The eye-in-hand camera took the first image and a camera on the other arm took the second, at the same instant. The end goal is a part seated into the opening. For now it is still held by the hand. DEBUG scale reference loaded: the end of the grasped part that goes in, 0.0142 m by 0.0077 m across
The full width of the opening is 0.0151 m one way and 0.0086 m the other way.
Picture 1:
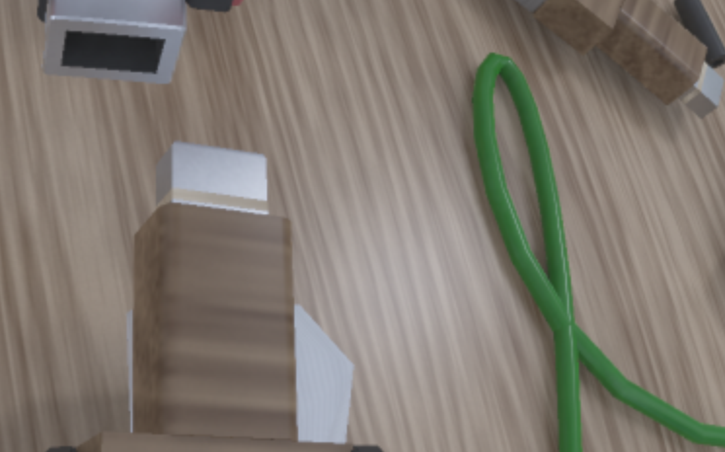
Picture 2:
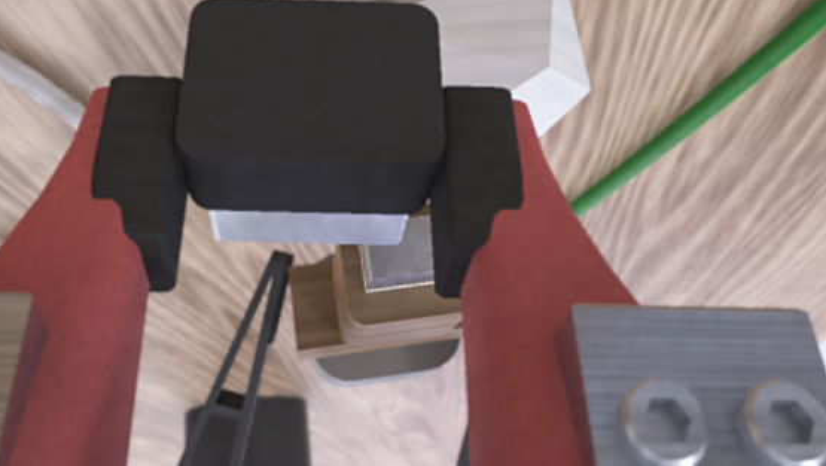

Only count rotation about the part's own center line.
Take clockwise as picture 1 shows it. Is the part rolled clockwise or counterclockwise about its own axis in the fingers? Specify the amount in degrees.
21° clockwise

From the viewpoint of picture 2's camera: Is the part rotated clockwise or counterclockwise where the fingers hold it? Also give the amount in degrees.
21° counterclockwise

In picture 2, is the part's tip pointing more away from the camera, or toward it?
toward
